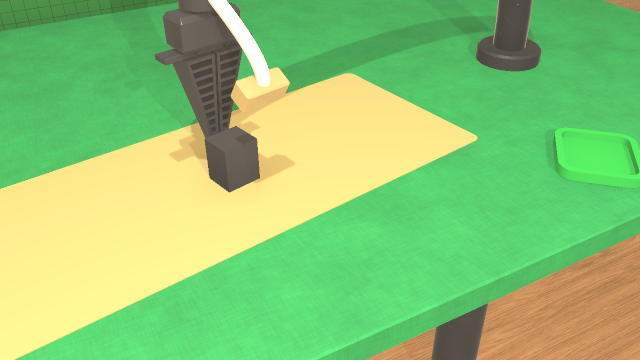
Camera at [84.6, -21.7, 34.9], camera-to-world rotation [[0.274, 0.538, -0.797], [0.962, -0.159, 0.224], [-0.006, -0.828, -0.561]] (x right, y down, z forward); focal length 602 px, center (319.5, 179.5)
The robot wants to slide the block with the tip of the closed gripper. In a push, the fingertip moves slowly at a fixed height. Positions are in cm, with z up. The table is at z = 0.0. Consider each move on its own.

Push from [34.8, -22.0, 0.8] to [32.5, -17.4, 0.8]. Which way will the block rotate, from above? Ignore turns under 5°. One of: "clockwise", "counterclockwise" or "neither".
neither

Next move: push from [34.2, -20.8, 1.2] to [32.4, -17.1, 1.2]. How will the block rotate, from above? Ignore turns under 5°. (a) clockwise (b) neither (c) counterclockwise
b

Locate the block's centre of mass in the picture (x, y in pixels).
[232, 158]

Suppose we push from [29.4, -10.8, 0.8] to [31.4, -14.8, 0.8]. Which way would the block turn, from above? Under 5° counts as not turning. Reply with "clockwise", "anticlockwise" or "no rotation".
no rotation

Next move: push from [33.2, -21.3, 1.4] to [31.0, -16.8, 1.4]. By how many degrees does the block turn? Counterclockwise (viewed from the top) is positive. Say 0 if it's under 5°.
-28

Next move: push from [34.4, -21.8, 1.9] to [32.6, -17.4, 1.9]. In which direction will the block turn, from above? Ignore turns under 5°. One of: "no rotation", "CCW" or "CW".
no rotation

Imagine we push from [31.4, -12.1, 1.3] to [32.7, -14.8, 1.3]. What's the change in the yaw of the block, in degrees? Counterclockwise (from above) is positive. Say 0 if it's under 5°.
-16

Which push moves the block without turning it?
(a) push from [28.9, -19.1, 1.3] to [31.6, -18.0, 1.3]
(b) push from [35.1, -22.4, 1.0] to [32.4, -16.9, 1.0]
(b)
